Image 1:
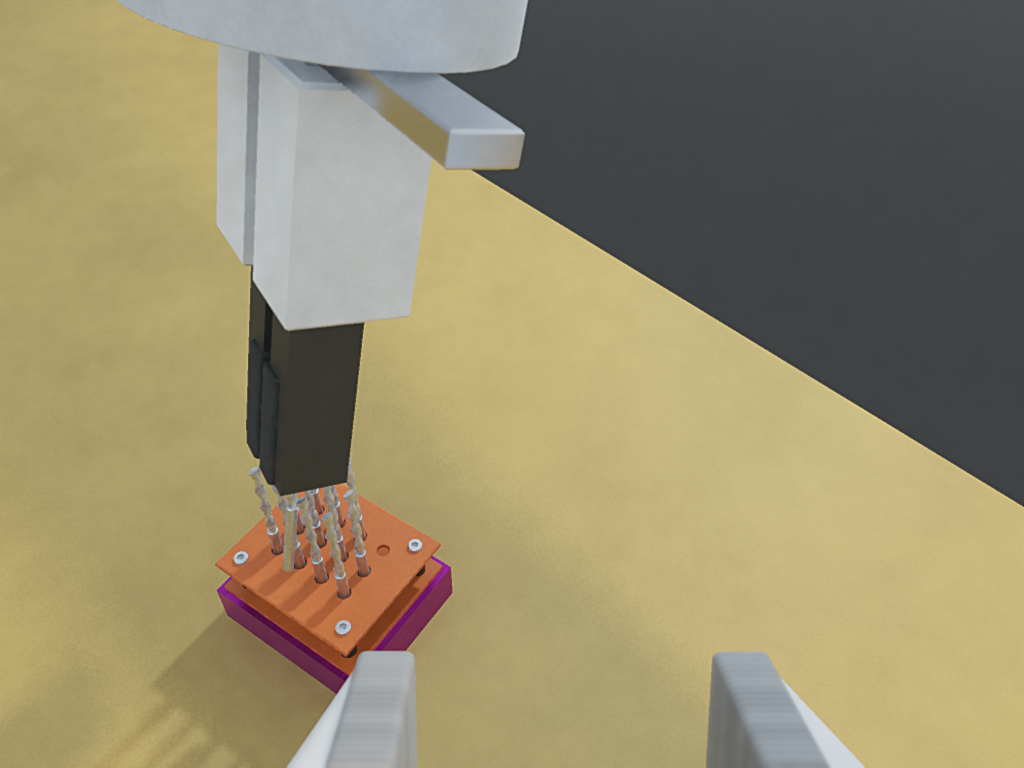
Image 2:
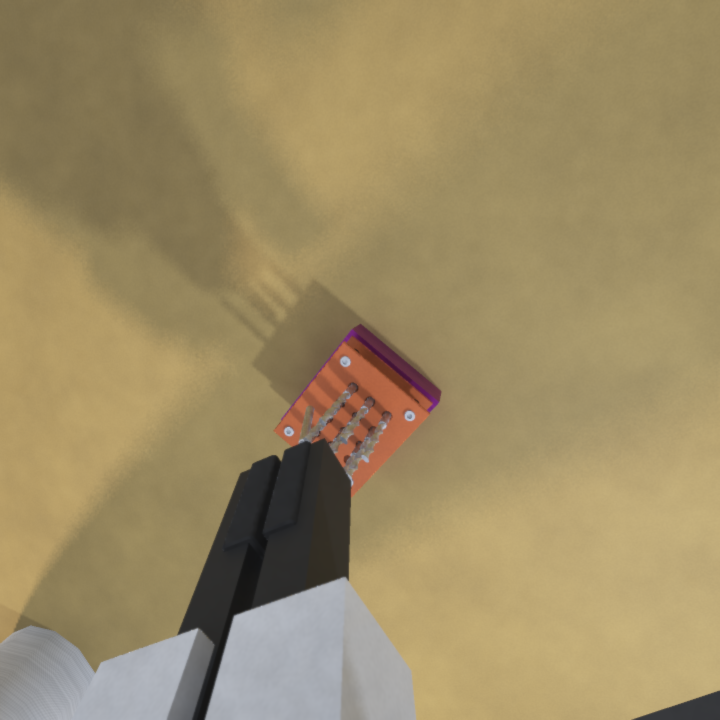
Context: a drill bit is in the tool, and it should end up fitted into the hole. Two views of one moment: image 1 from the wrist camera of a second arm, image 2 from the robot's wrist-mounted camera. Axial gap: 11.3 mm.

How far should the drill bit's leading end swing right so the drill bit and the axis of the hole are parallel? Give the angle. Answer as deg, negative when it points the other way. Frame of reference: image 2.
+13
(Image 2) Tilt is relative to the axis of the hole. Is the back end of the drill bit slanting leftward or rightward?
It slants rightward.
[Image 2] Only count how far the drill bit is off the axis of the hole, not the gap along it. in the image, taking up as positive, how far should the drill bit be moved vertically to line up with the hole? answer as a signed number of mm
-25.3 mm
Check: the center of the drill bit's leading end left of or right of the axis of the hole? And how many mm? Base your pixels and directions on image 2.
11.6 mm left
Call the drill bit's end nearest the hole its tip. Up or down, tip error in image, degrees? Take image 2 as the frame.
Up 11°
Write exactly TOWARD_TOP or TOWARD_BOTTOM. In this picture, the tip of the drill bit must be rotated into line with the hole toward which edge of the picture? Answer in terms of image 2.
TOWARD_BOTTOM
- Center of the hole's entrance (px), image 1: (382, 550)
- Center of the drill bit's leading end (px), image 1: (288, 568)
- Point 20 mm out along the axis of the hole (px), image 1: (376, 511)
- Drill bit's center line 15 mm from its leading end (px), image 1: (290, 528)
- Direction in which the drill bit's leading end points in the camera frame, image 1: [-0.18, 0.83, 0.53]
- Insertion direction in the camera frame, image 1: [-0.01, 0.69, 0.73]
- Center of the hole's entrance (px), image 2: (347, 459)
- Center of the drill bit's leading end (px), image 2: (310, 408)
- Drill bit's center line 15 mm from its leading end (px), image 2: (305, 430)
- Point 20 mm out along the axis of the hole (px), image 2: (333, 483)
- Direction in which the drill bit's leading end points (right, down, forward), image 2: [0.00, -0.41, 0.91]
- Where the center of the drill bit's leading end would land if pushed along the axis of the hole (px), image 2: (319, 399)
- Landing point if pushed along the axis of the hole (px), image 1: (294, 588)
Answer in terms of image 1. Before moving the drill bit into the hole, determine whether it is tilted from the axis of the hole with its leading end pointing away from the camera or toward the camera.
Toward
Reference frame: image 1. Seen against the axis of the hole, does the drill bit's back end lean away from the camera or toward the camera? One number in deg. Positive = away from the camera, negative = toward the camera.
+10
